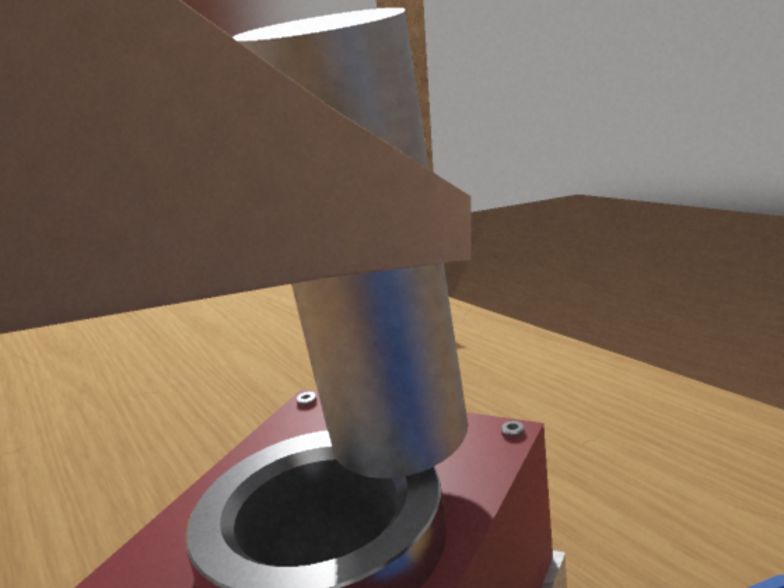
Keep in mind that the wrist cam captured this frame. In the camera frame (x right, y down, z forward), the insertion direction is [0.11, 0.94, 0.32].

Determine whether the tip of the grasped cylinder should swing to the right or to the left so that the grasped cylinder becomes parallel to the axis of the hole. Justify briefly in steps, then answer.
Tip at (399, 431)
50 mm back along its center line: (353, 197)
If it were straight, that would be at (365, 190)
The difference has a component of 14.0 px to the left
At about 5.66 px/mm, that's 14.0 / 5.66 = 2.5 mm
Its back end leans asin(2.5 / 50) = 3° that way, so its tip points to the right
Answer: Left

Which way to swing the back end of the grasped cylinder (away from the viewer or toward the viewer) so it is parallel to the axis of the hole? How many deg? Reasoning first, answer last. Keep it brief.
Tip at (399, 431)
50 mm back along its center line: (353, 197)
If it were straight, that would be at (365, 190)
The difference has a component of 4.7 px toward the viewer
At about 1.33 px/mm, that's 4.7 / 1.33 = 3.5 mm
Its back end leans asin(3.5 / 50) = 4° that way, so its tip points away from the viewer
Answer: 4° away

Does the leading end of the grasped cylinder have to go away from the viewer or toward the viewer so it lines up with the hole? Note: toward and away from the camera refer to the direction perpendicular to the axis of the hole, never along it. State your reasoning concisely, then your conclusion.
Tip at (399, 431), hole at (315, 498)
Gap along the axis ≈ 2.4 mm
Pushed straight in, it lands at (401, 441)
Its miss has a component of 38.9 px away from the viewer
Scale that way ≈ 3.01 px/mm
Offset = 38.9 / 3.01 = 12.9 mm
Answer: Toward

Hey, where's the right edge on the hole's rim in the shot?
(395, 481)

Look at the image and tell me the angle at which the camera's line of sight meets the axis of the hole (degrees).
55
